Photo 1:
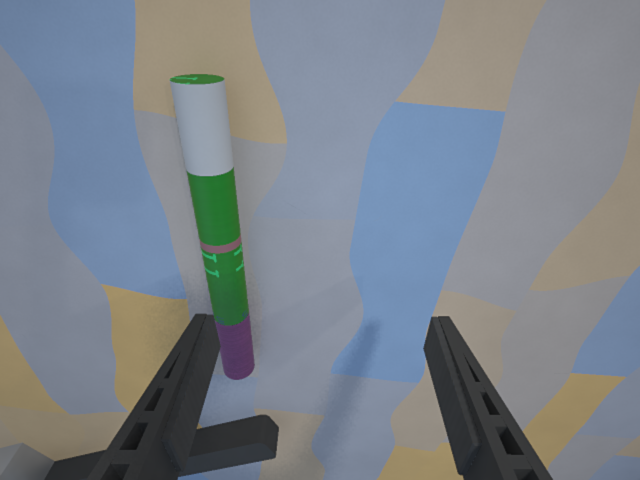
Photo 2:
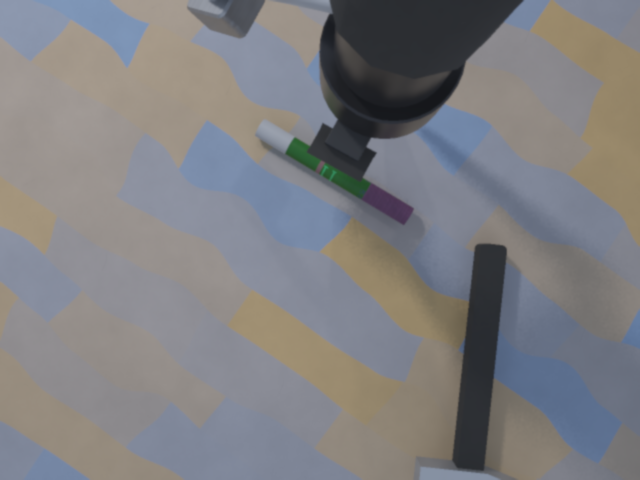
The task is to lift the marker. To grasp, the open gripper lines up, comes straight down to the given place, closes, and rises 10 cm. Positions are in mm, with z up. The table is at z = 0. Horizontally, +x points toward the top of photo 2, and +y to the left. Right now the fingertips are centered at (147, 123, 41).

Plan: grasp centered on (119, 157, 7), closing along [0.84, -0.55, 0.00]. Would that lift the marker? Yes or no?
Yes
